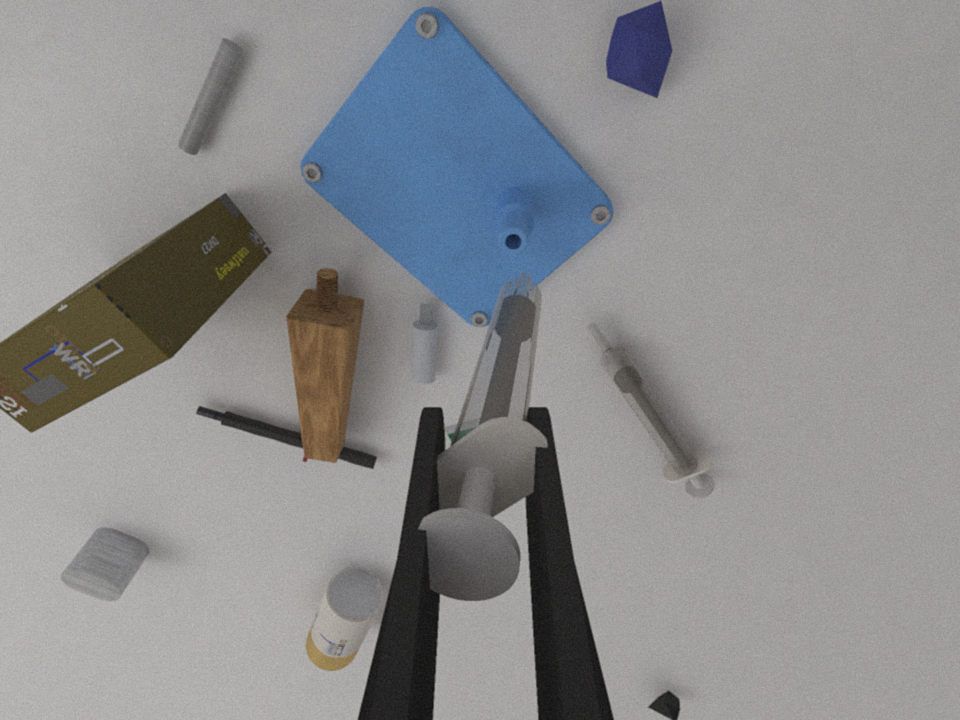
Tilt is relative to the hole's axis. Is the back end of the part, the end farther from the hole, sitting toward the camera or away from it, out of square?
Toward the camera

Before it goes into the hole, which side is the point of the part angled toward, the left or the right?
It's angled toward the right.

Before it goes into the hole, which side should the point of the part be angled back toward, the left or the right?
It should be angled back toward the left.

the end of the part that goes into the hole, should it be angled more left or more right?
left

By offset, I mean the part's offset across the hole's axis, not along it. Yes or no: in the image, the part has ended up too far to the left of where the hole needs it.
No

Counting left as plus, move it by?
3.7 mm

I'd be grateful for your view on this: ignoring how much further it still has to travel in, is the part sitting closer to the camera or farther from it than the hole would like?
farther

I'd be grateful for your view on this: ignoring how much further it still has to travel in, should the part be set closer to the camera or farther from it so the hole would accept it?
closer
